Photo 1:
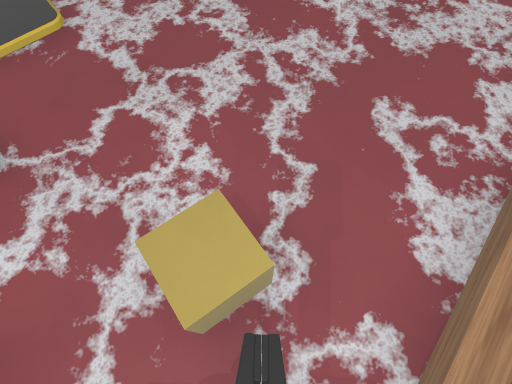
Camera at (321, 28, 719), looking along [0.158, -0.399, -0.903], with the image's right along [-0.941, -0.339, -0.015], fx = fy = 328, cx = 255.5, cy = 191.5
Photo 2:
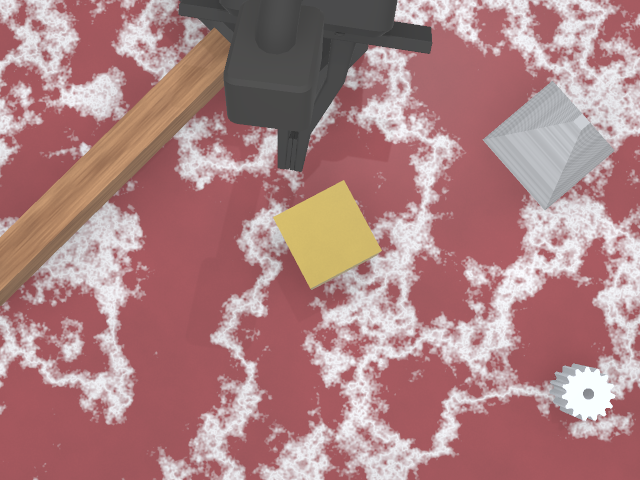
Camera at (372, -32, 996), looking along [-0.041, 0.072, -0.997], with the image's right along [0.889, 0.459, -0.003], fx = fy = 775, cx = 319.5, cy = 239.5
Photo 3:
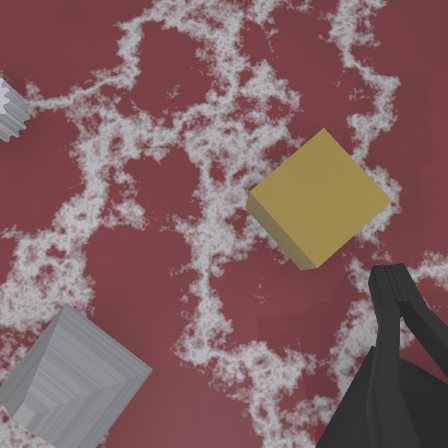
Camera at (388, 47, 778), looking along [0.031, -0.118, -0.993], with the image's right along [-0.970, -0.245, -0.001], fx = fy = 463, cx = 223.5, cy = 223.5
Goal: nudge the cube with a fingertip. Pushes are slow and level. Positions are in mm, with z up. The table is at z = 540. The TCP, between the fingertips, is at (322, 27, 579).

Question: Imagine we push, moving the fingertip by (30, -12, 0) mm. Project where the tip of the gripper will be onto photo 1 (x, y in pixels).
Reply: (203, 288)

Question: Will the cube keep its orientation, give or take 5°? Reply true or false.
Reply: false

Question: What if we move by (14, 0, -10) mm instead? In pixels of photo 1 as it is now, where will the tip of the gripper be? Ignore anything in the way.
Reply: (229, 332)
